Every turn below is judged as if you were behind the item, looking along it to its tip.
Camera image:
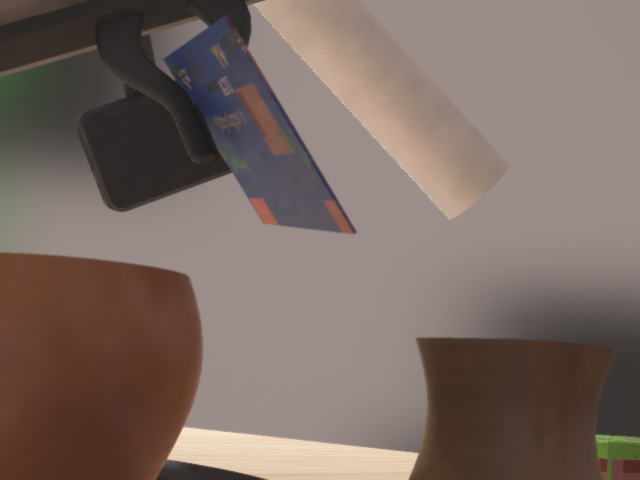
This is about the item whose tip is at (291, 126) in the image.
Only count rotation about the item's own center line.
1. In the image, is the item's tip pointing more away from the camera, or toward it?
toward
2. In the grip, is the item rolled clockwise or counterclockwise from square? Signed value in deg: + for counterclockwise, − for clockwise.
-14
